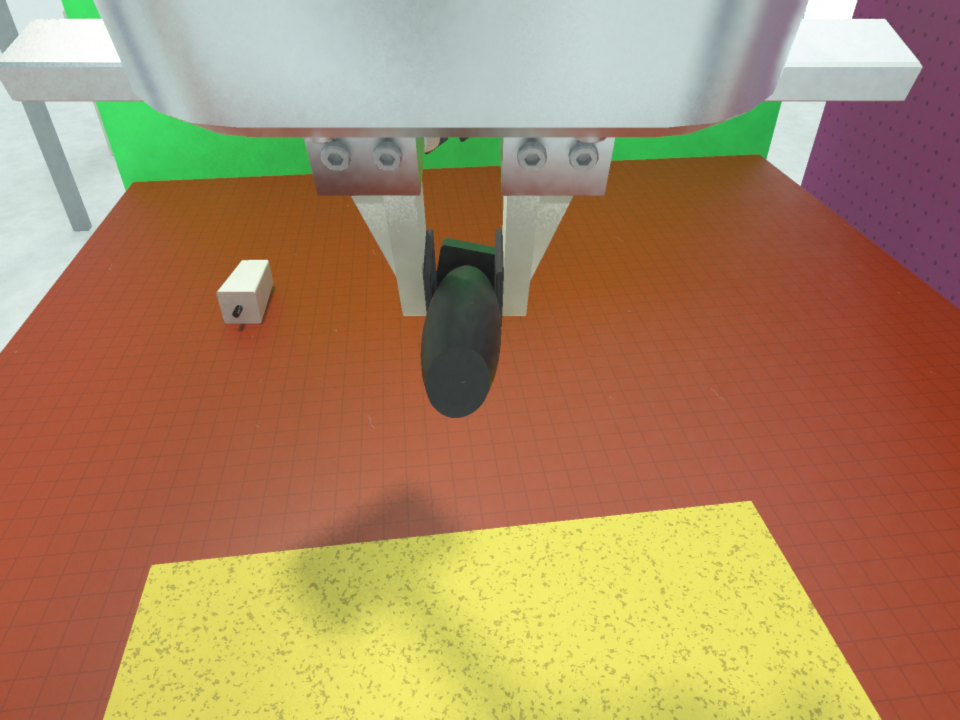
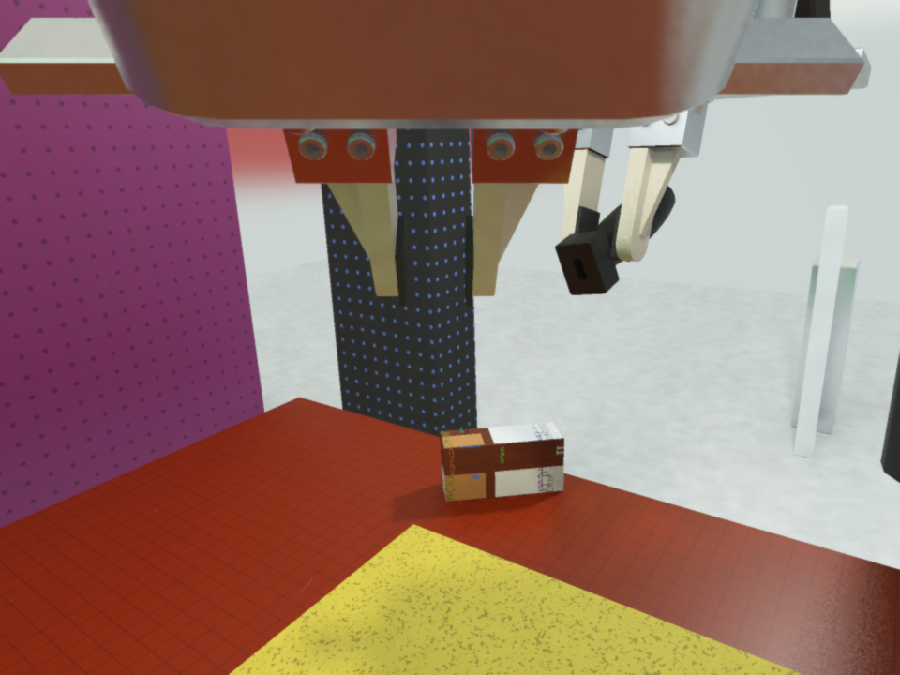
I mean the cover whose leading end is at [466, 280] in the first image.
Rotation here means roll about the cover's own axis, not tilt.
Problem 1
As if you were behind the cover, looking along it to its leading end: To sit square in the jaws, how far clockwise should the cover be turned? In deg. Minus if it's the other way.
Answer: -11
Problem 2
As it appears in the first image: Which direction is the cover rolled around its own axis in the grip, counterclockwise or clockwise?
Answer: Clockwise
